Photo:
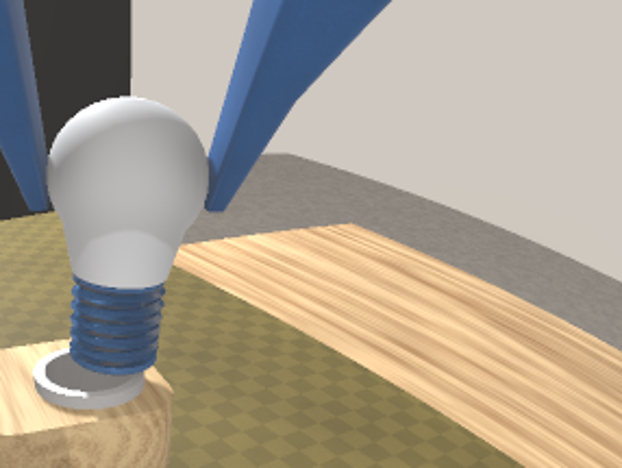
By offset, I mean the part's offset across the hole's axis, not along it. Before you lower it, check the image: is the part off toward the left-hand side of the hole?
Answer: No

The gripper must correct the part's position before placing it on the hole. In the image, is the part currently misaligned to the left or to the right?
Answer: To the right

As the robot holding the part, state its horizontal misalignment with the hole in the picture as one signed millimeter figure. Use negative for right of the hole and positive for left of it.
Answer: -6.9 mm

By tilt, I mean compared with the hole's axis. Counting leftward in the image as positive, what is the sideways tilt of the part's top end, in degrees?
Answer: -3.8°
